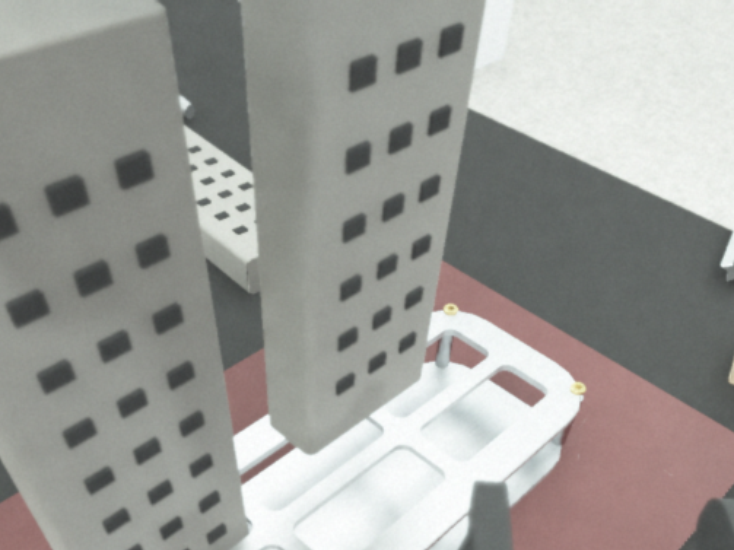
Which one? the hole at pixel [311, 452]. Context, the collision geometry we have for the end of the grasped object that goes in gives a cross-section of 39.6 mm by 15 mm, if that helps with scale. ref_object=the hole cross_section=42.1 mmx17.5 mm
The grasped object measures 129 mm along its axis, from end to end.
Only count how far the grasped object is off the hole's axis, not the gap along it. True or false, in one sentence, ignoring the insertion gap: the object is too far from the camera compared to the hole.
False, it is not too far from the camera.

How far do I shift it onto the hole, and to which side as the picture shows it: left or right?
9 mm to the left

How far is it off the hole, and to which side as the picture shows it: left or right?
9 mm to the right

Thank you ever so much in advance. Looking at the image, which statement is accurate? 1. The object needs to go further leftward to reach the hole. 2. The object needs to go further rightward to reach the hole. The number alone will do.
1
